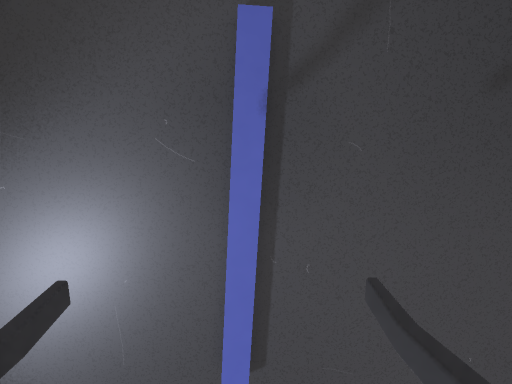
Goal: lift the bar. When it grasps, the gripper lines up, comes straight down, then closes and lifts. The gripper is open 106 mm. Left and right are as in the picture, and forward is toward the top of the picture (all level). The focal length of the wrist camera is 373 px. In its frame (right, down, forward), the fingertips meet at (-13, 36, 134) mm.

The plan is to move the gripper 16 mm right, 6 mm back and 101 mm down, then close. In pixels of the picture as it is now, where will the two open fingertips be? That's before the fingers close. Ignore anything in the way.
(171, 220) and (340, 219)

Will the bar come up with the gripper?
No

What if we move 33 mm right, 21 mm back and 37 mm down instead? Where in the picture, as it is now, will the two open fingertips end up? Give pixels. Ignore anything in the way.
(181, 292) and (406, 290)

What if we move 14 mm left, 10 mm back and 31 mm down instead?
(71, 279) and (310, 276)

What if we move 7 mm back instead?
(71, 309) and (364, 306)

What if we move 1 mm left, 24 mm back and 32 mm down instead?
(105, 305) and (337, 302)
